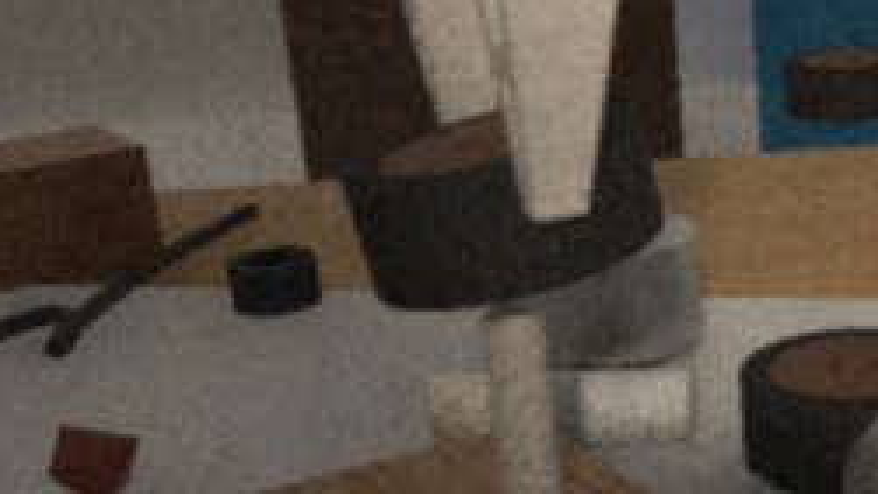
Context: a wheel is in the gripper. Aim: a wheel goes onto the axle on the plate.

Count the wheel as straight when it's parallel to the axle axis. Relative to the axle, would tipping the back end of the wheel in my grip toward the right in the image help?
Yes

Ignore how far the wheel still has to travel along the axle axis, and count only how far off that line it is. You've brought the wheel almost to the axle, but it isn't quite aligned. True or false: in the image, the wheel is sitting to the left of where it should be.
False

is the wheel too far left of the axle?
no

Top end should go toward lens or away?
toward

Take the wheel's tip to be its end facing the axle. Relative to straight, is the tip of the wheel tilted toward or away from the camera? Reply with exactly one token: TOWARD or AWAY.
TOWARD

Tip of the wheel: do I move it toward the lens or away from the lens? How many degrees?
Away from the lens, 2°
